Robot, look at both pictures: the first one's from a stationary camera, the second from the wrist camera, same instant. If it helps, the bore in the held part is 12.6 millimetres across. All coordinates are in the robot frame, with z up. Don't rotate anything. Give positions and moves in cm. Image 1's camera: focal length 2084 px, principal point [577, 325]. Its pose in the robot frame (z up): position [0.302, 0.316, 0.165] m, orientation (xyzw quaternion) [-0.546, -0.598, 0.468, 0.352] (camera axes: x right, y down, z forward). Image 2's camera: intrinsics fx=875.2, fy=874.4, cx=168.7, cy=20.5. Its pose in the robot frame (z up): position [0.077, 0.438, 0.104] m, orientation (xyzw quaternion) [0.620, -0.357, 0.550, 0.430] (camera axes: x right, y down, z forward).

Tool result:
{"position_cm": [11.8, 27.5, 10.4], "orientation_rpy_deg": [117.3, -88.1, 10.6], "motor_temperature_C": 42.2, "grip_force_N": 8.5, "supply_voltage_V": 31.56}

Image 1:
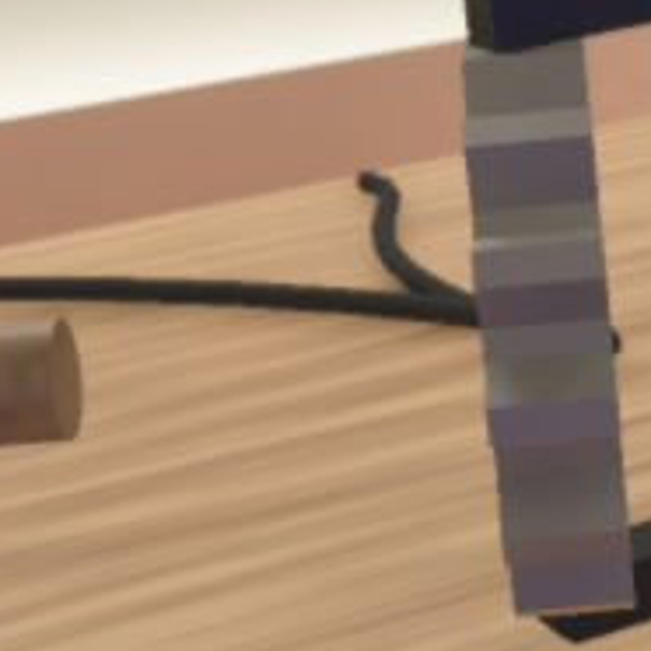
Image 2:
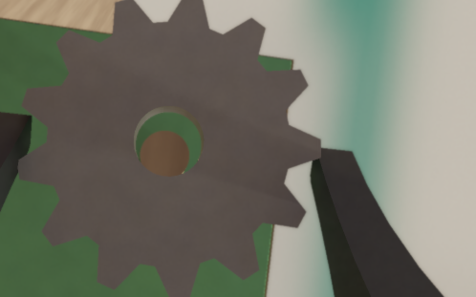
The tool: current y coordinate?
27.5
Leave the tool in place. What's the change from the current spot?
[0.0, 0.0, 0.0]
